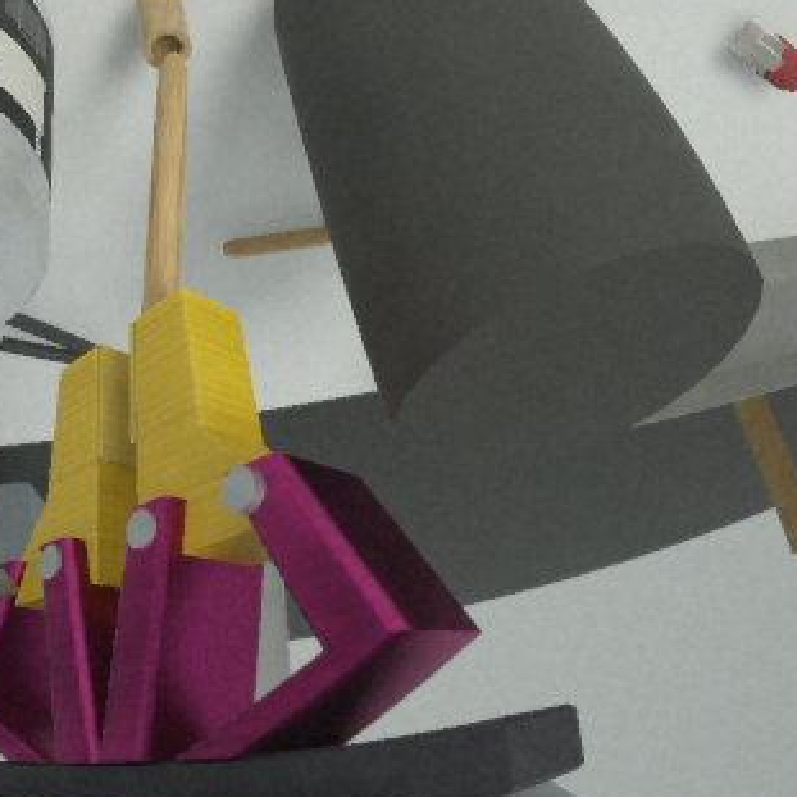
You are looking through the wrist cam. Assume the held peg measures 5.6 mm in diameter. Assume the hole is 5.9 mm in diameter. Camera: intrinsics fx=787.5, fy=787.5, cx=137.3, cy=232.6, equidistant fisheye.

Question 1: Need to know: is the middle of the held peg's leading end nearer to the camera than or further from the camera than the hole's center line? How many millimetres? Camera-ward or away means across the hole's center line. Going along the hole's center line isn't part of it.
0 mm

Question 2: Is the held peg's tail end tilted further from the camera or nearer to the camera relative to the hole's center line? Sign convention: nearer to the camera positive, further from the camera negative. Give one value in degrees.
-4

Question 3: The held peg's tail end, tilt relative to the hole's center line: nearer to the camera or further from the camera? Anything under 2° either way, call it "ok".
further

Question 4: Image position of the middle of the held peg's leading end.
(173, 59)

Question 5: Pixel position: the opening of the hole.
(166, 49)

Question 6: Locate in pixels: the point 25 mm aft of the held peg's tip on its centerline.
(168, 157)

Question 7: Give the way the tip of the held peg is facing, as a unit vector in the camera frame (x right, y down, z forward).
[0.06, -0.81, 0.59]

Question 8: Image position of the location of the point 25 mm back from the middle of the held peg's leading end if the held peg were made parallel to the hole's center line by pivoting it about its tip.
(188, 148)

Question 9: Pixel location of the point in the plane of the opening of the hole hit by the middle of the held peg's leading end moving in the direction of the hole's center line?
(172, 50)

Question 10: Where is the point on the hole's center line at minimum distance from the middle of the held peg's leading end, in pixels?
(168, 58)
